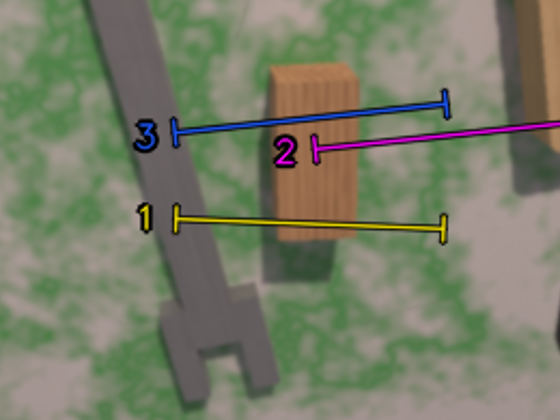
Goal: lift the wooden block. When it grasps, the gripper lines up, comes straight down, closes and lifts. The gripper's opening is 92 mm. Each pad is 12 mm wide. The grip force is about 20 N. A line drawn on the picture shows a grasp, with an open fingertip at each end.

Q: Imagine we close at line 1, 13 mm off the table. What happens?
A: It's held firmly, and lifts cleanly.
